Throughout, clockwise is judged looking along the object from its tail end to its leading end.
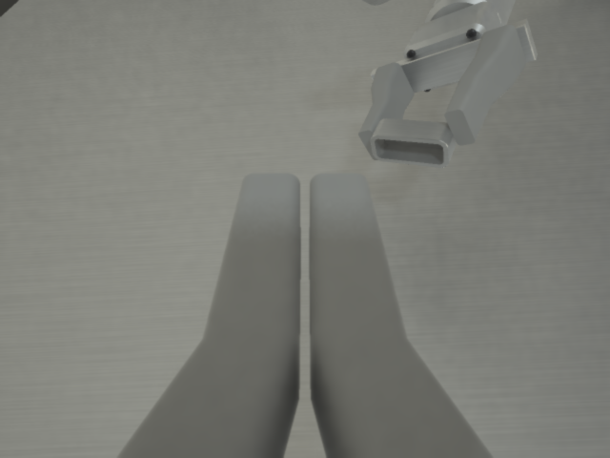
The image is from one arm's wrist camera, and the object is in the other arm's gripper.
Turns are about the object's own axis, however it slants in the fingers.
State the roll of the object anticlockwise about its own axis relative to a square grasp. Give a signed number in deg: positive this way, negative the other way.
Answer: 19

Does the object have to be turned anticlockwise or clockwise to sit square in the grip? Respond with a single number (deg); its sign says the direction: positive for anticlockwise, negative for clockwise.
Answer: -19
